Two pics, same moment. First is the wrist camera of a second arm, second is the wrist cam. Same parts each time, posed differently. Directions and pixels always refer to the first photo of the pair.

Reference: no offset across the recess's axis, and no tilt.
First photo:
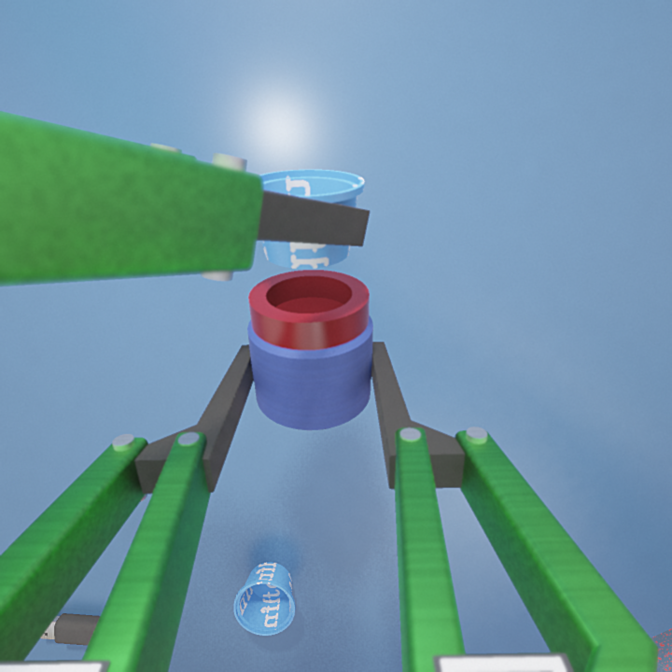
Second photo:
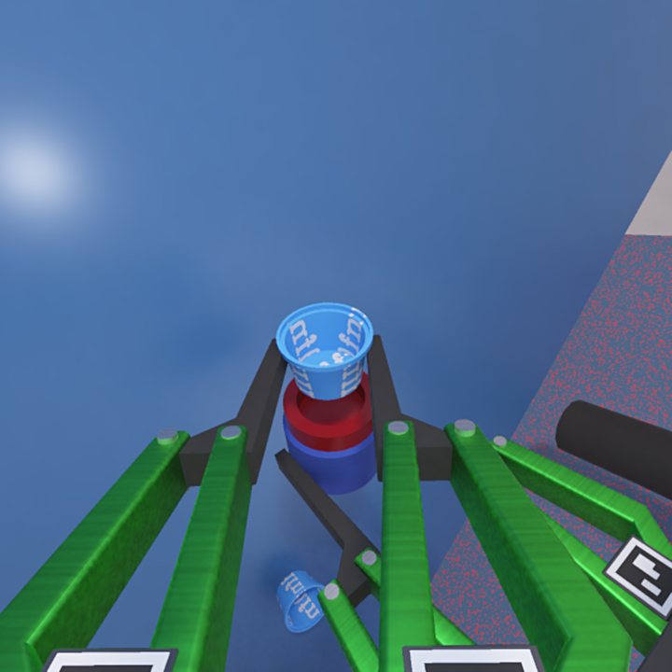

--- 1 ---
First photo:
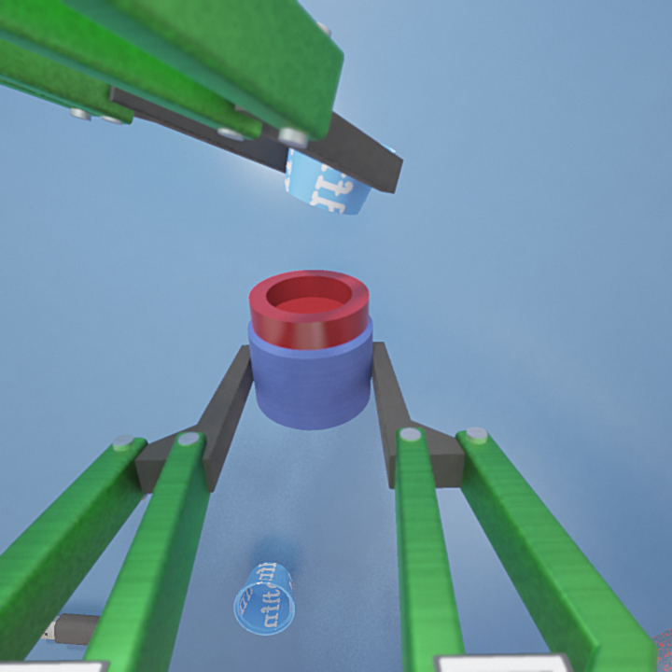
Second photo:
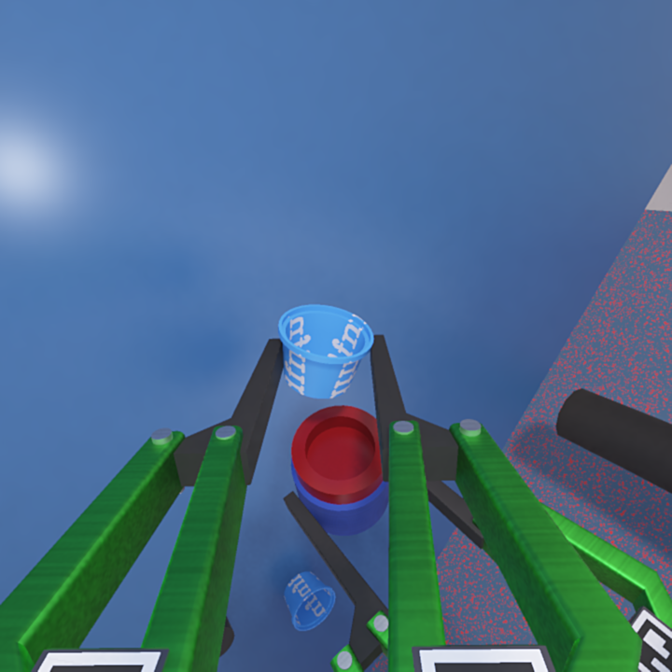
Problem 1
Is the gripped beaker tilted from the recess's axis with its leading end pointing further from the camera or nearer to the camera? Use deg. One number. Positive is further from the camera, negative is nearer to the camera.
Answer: -2

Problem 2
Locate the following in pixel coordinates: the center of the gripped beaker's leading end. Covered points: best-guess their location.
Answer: [322, 199]

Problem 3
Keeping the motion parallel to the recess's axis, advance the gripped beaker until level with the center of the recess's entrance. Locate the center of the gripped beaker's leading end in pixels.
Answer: [324, 271]

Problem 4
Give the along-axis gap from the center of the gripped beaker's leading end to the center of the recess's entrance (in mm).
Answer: 24.6 mm
